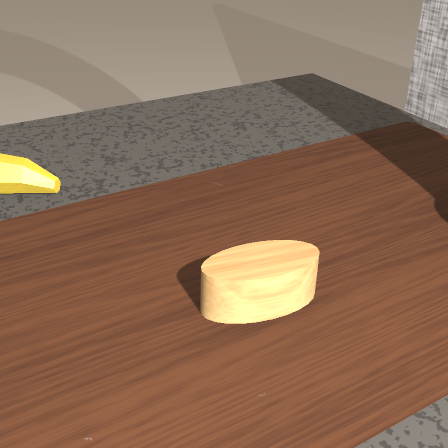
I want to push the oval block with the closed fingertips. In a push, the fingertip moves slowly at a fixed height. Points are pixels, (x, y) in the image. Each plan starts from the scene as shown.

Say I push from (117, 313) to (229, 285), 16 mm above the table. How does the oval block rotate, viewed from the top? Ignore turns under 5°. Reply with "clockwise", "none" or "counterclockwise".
none

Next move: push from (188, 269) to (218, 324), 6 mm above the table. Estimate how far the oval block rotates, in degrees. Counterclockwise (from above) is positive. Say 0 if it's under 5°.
35

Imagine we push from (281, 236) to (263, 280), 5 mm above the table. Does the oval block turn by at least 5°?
No

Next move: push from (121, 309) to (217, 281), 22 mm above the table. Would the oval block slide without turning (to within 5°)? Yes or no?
Yes

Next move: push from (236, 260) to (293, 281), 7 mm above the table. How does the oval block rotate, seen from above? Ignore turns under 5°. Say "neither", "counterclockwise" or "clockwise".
clockwise

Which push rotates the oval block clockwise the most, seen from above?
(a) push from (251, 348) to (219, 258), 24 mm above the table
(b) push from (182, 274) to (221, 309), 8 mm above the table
(a)
